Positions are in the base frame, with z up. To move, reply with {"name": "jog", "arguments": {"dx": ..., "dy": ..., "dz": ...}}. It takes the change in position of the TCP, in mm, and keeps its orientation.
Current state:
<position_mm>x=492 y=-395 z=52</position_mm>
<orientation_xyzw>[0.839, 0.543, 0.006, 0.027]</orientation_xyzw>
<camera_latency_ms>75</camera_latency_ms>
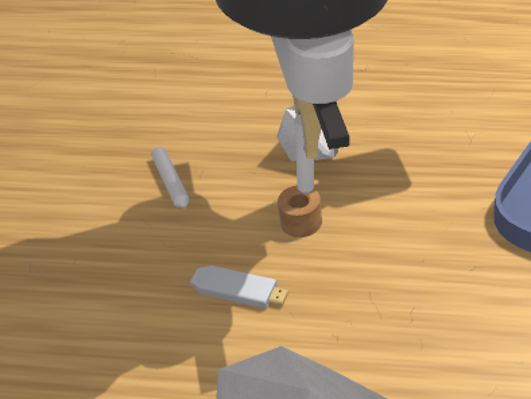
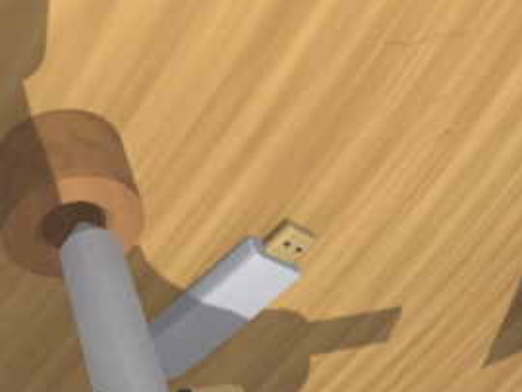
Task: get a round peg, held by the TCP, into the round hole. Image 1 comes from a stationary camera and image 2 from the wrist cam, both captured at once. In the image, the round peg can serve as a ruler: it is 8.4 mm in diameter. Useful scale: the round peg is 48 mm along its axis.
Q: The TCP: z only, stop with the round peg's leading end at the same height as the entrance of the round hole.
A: {"name": "jog", "arguments": {"dx": 0, "dy": 0, "dz": -3}}

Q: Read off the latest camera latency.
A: 75 ms

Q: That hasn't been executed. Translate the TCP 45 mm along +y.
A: {"name": "jog", "arguments": {"dx": 0, "dy": 45, "dz": 0}}
